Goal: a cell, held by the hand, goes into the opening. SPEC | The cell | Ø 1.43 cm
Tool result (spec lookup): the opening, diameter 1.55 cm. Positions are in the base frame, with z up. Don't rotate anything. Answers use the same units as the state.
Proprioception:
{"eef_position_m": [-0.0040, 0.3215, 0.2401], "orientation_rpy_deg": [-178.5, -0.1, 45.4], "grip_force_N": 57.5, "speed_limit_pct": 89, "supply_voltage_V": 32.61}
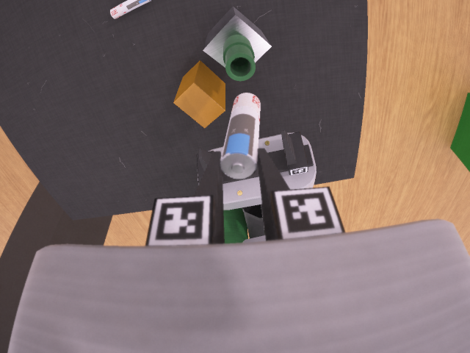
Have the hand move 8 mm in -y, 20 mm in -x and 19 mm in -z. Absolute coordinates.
[-0.0240, 0.3135, 0.2211]
